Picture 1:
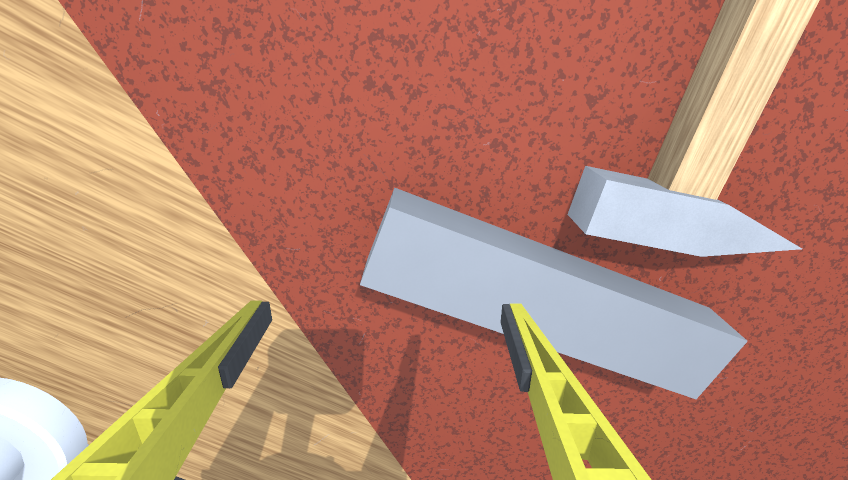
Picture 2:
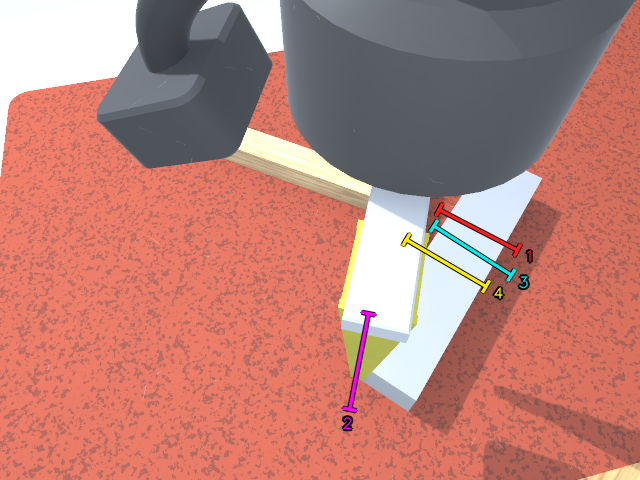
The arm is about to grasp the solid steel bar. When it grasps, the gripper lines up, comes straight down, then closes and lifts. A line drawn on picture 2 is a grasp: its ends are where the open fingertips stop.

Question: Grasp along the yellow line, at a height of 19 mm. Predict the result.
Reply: A finger hits the hammer on the way in.
